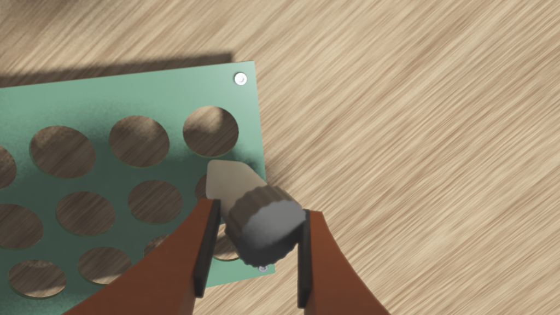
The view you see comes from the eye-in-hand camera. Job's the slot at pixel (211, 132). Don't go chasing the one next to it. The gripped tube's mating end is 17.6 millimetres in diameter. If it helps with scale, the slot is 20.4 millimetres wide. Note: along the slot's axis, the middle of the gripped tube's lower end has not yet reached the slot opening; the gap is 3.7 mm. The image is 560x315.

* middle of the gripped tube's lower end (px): (213, 164)
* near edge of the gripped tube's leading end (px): (212, 159)
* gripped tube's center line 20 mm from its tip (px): (235, 191)
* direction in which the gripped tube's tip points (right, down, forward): [-0.52, -0.41, 0.75]
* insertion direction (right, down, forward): [-0.21, -0.40, 0.89]
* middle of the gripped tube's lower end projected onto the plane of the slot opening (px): (212, 161)
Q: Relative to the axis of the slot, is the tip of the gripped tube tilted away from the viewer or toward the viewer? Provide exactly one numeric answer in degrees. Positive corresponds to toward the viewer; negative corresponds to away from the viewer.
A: +5
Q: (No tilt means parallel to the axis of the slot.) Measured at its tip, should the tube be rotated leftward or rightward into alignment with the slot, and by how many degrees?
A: Rightward, 19°
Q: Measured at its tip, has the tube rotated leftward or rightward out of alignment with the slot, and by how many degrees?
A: Leftward, 19°
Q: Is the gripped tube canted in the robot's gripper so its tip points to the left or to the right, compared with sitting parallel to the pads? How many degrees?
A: 32° left
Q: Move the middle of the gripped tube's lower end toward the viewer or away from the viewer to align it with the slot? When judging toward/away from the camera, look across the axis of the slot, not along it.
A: toward
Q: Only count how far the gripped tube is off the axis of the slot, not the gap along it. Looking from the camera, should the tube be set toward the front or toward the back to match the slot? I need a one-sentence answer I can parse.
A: It should be set toward the front.
